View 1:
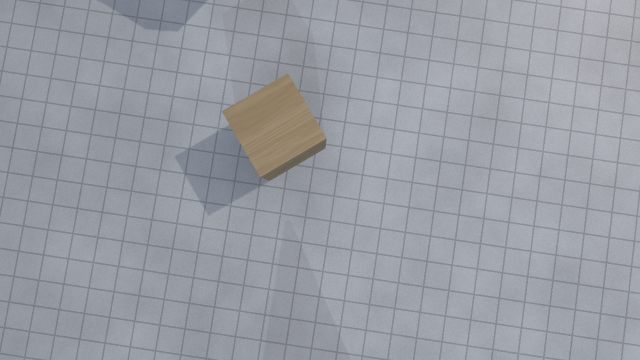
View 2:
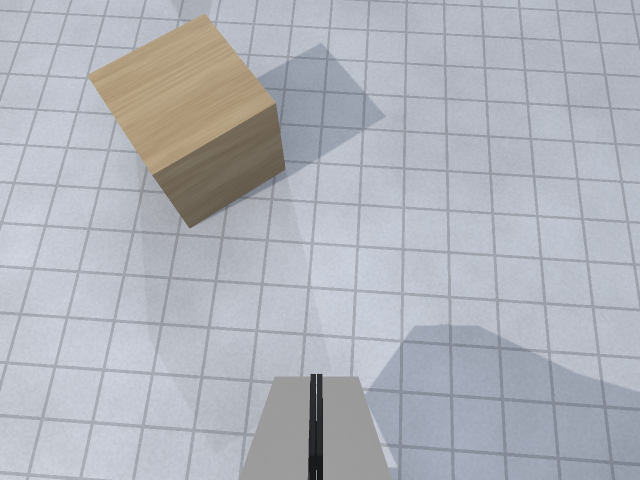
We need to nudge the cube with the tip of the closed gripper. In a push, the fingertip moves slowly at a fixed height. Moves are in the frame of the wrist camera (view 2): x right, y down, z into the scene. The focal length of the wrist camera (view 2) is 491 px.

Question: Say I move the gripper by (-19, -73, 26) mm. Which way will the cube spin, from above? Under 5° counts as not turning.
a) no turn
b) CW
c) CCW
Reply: c

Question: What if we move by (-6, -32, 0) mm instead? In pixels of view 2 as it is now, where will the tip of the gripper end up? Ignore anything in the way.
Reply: (286, 244)

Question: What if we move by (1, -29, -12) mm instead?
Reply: (321, 257)

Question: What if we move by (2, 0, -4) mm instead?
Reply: (327, 411)
